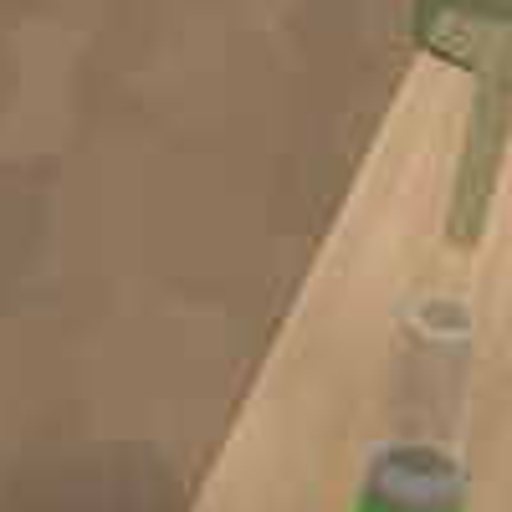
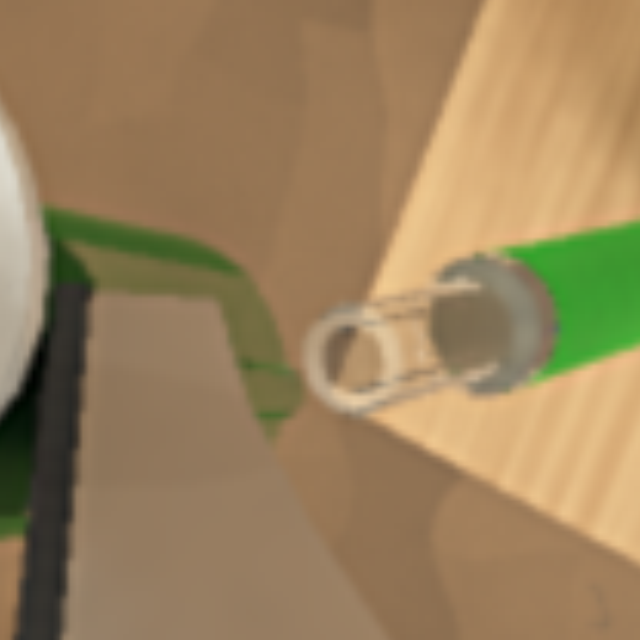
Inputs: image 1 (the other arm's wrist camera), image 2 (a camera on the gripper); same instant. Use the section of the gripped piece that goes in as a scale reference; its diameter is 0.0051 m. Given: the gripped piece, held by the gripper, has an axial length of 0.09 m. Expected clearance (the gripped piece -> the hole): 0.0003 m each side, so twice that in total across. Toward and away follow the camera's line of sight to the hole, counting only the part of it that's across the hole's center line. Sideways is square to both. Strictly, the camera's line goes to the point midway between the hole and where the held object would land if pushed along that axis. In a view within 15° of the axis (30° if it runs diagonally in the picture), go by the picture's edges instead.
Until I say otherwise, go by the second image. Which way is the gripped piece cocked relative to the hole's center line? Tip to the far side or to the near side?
Far side
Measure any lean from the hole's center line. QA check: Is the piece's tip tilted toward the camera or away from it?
The tip is tilted 9° away from the camera.
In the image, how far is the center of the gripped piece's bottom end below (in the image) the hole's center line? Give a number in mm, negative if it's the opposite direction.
1.0
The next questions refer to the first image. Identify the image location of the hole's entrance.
(445, 315)
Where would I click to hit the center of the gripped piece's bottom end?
(461, 241)
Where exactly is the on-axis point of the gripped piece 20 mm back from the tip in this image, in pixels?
(500, 76)
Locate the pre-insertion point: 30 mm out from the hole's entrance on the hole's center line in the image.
(484, 98)
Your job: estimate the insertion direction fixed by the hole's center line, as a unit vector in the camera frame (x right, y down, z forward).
[-0.09, 0.71, 0.69]
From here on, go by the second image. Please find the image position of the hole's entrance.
(353, 360)
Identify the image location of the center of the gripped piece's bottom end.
(281, 392)
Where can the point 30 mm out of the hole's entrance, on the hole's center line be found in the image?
(153, 410)
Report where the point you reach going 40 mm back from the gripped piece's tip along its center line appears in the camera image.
(24, 371)
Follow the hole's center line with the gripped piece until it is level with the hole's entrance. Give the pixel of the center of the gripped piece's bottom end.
(352, 373)
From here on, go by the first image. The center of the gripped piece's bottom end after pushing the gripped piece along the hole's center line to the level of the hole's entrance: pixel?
(446, 321)
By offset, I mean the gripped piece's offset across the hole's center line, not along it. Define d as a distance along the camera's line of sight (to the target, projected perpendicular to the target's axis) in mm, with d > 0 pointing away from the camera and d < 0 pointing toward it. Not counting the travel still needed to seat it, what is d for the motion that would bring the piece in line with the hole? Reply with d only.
1.1
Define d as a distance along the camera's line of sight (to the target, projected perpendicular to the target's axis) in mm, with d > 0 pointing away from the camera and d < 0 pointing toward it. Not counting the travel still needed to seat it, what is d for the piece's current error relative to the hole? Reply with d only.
-1.1
